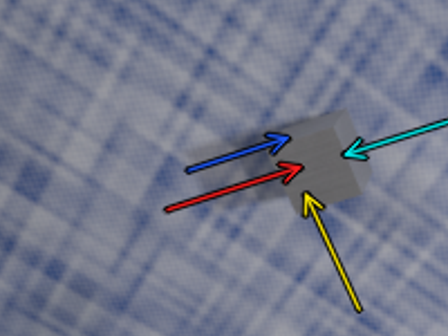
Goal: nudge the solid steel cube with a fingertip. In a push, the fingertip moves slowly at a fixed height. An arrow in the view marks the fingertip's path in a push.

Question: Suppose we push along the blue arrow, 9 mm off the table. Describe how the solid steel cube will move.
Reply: It slides, and turns clockwise by about 20° (seen from above).
